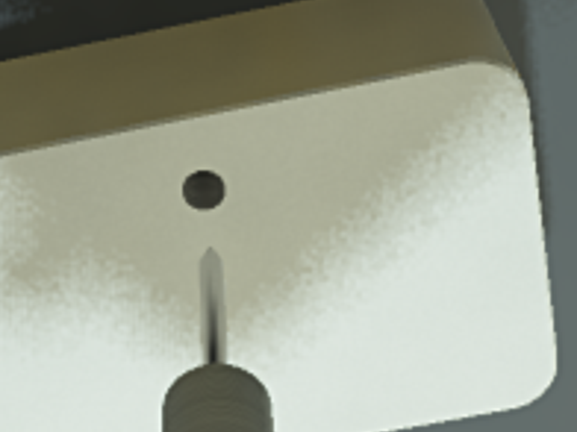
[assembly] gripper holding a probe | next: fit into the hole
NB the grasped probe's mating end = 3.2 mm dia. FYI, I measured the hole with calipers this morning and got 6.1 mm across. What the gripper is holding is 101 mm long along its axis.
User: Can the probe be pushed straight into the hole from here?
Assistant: Yes. It's lined up and straight, so push it straight in.
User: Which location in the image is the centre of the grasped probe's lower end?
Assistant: [210, 247]
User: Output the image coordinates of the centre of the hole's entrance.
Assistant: [203, 190]
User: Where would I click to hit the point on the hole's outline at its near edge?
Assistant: [203, 170]
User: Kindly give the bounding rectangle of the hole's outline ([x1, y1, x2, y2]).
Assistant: [182, 170, 225, 210]
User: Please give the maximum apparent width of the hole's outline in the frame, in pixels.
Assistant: 44
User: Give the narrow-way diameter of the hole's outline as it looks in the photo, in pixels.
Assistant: 40
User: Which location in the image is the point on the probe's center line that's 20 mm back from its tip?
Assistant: [213, 322]
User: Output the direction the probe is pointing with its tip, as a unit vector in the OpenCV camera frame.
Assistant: [-0.04, -0.53, 0.85]
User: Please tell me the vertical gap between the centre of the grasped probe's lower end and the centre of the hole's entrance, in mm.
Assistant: 16.8
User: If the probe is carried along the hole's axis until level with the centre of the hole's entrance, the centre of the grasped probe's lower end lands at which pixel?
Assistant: [209, 193]
